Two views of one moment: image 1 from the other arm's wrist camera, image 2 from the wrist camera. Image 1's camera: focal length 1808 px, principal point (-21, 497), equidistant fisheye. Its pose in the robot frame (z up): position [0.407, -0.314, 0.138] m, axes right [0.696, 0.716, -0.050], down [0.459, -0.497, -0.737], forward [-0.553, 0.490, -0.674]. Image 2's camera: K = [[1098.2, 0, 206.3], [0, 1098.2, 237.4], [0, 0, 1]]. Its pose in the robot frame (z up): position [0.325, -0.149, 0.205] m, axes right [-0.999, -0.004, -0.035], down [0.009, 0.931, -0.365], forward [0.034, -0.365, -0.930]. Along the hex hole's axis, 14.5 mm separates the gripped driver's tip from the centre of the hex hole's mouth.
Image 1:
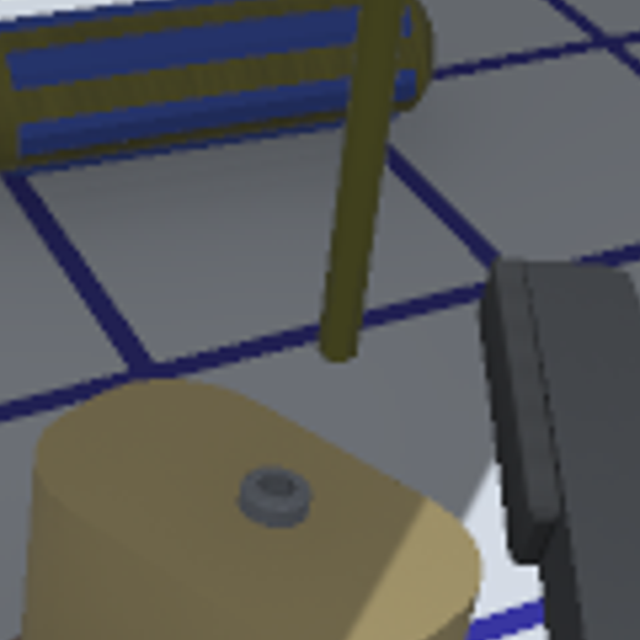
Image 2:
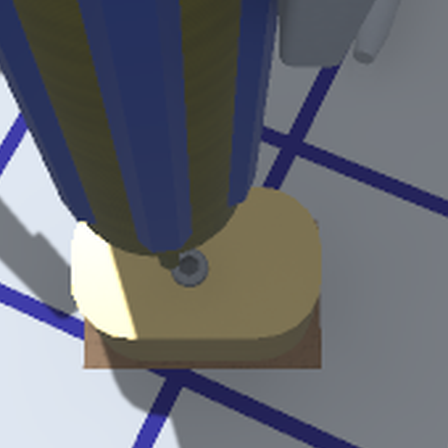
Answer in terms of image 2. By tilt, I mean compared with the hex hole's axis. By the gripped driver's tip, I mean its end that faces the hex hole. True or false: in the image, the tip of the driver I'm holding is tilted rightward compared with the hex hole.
False

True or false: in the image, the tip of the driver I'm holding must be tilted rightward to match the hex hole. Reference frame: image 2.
True

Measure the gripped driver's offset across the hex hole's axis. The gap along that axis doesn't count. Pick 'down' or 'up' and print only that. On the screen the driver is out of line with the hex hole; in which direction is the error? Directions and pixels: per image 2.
down

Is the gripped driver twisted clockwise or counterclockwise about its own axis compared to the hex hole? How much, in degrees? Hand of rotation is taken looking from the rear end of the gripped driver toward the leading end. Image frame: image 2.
Can't tell exactly from this view: somewhere between 23.0 degrees clockwise and 8.0 degrees counterclockwise. A closer look or another angle would help.

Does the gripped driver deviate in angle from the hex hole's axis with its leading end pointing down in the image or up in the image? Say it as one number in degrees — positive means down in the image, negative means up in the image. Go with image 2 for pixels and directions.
-0.1

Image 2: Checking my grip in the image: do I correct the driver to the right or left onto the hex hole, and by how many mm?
Right, 2.3 mm

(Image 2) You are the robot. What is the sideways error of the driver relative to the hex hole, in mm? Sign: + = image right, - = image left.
-2.3 mm
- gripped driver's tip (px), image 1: (336, 354)
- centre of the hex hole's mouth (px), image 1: (277, 485)
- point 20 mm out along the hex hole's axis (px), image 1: (308, 298)
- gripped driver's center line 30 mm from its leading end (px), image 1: (378, 33)
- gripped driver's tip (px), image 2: (169, 260)
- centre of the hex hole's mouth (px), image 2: (189, 265)
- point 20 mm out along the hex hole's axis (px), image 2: (182, 236)
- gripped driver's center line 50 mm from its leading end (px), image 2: (155, 162)
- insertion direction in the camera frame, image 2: [0.03, 0.25, 0.97]
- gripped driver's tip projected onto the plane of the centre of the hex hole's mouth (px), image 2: (175, 279)
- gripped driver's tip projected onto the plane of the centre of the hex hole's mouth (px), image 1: (312, 486)
